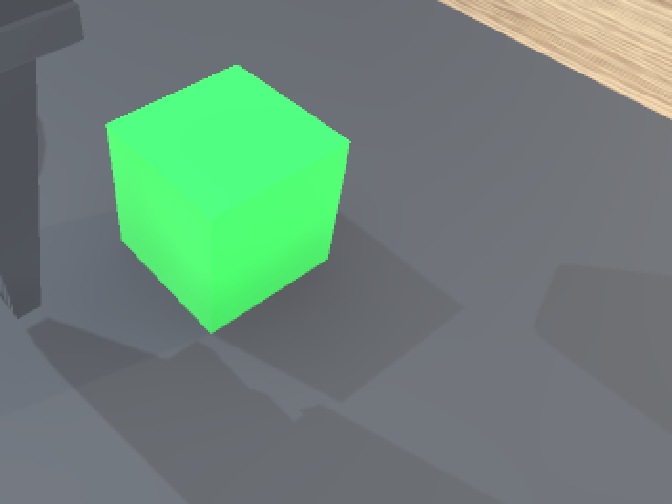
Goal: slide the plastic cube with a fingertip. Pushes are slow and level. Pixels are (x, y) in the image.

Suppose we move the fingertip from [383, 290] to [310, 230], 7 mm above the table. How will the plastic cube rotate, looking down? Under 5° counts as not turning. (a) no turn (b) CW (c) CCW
c
